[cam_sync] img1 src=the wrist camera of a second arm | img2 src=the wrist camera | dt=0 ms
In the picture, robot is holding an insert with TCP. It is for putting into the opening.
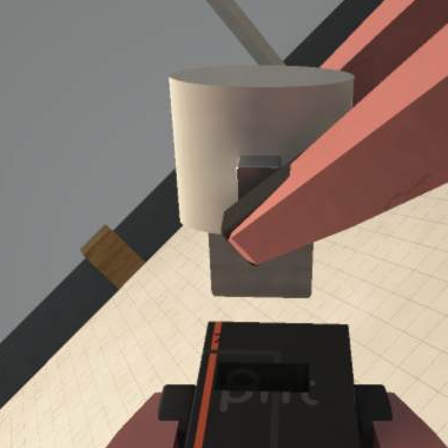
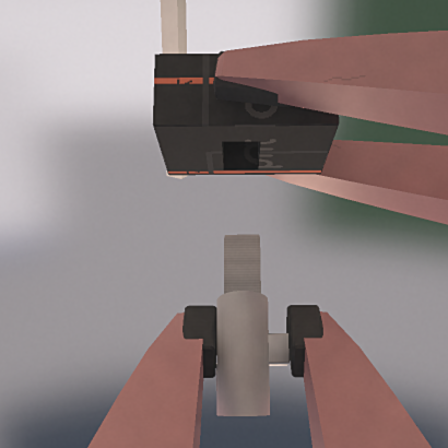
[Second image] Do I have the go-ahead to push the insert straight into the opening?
Yes. It's lined up and straight, so slide it straight in.
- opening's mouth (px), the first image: (262, 376)
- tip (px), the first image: (262, 286)
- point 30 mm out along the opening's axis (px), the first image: (262, 239)
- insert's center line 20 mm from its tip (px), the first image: (261, 181)
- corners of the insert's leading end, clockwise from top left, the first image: (218, 274), (308, 276), (308, 298), (214, 296)
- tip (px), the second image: (241, 243)
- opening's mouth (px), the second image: (241, 156)
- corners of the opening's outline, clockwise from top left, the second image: (221, 141), (260, 141), (258, 170), (223, 170)
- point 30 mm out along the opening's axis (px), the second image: (242, 284)
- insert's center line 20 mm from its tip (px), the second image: (242, 333)
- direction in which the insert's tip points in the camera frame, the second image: [-0.01, -0.97, 0.26]
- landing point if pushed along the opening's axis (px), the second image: (241, 156)
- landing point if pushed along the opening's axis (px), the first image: (262, 376)
